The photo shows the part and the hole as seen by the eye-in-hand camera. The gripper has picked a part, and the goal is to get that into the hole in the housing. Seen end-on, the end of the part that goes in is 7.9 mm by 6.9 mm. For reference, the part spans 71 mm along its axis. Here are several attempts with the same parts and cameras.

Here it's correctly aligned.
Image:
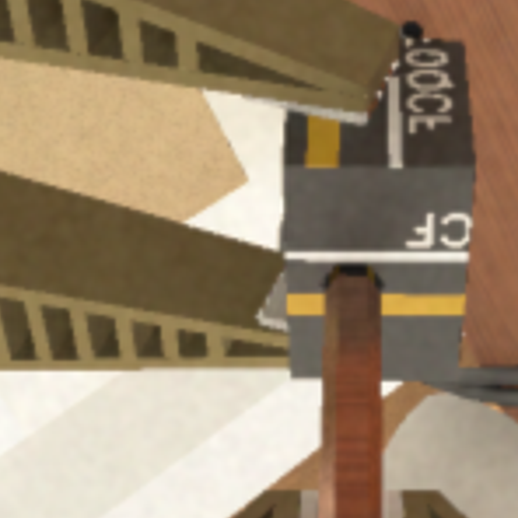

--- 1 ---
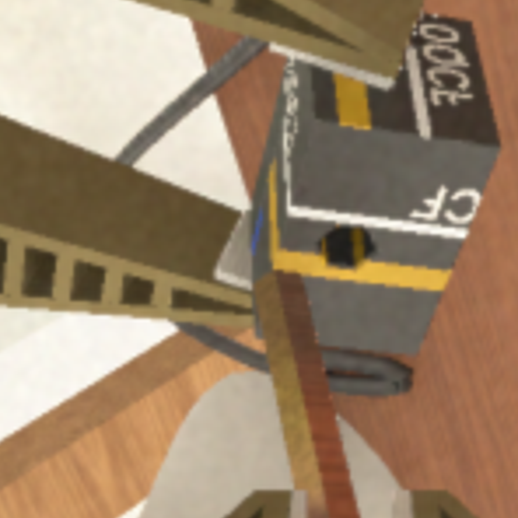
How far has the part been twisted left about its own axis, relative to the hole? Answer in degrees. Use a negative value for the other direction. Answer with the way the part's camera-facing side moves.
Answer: -8
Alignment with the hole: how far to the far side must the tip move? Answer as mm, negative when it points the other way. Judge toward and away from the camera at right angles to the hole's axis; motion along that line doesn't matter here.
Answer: -2.1
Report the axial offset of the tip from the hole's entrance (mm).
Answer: 4.3 mm

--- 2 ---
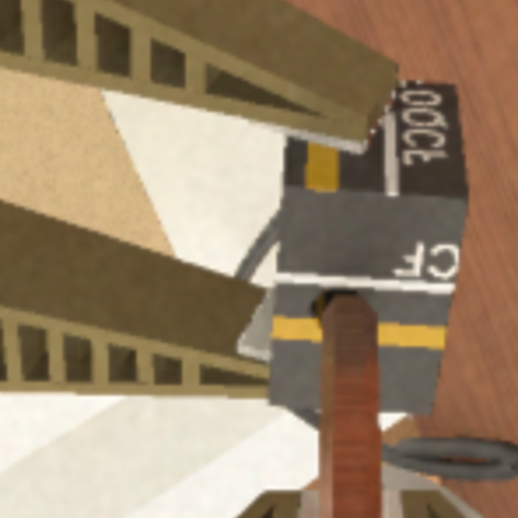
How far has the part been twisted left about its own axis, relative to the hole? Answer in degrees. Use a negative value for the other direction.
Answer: 7
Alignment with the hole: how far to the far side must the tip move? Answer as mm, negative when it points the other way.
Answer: 1.4
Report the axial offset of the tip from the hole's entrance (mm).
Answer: 2.0 mm

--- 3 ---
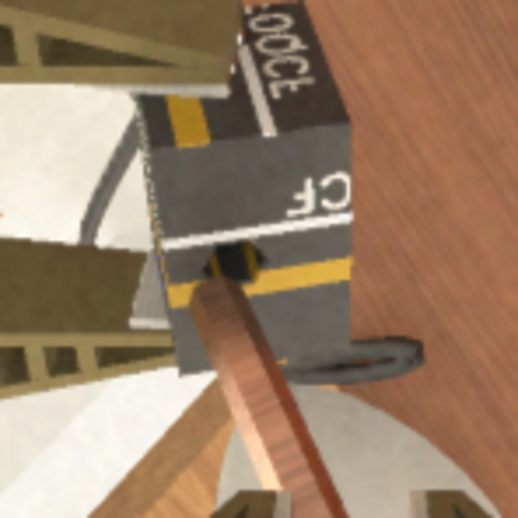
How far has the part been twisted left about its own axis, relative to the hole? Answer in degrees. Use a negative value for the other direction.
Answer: 12
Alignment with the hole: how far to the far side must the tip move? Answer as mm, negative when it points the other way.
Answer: -3.2
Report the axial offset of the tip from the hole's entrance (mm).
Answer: 1.0 mm

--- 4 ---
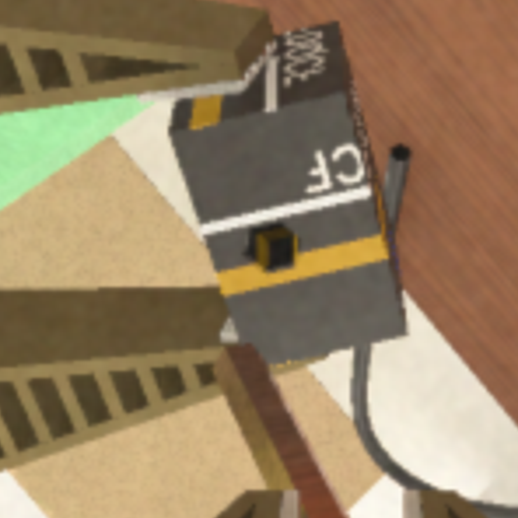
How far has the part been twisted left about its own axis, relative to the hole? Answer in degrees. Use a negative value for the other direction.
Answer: -14
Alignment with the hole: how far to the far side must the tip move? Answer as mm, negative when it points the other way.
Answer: -12.7
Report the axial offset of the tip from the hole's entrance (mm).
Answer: 12.2 mm

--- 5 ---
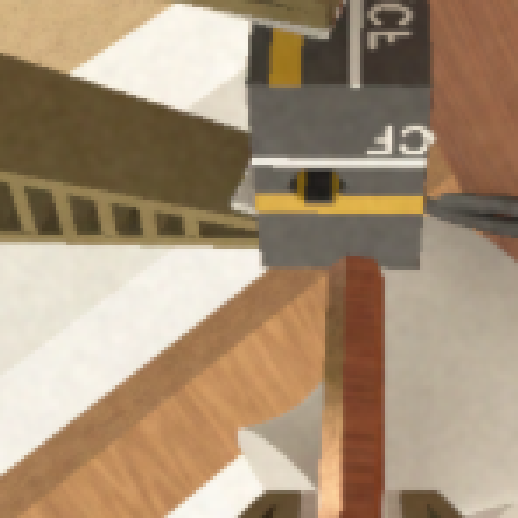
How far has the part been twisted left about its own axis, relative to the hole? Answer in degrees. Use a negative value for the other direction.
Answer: -10
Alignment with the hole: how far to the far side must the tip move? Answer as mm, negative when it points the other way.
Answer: 4.4
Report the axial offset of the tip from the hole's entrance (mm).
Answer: 18.6 mm

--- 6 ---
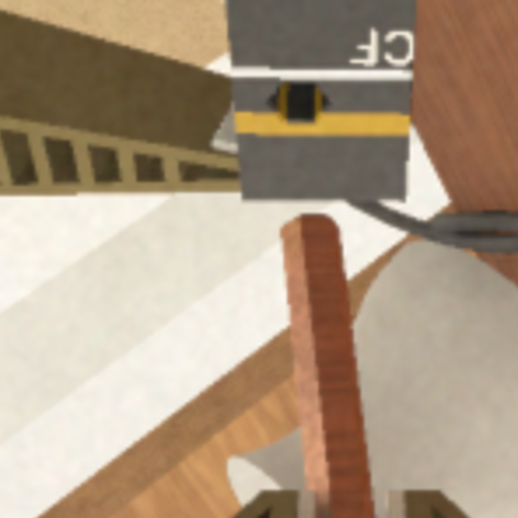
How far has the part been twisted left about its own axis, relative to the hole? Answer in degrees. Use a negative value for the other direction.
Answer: -10
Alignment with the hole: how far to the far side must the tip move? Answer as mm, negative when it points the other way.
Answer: 2.4
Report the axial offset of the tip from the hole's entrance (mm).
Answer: 25.7 mm

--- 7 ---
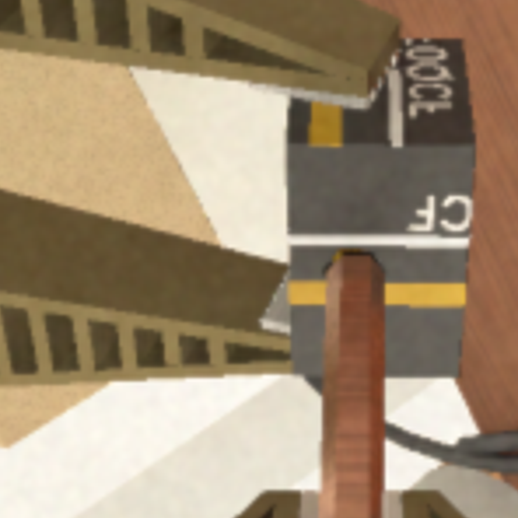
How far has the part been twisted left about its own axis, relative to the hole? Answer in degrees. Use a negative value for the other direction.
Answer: 0
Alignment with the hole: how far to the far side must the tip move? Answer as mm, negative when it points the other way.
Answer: 3.9
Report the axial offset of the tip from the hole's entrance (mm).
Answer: 4.5 mm
